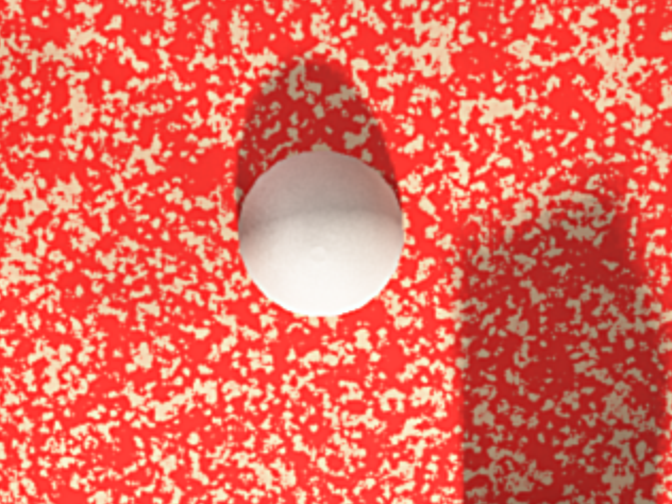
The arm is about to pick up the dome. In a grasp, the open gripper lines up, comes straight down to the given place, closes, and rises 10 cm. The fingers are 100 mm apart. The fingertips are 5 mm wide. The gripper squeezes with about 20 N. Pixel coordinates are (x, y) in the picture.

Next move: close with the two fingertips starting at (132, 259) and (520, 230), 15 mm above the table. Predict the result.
It slips out of the fingers as they lift.
